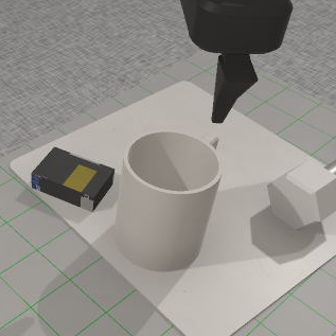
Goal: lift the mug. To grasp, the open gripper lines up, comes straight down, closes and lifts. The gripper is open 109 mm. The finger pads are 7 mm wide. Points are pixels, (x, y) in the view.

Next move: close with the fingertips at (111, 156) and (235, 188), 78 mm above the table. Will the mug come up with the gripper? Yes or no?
Yes
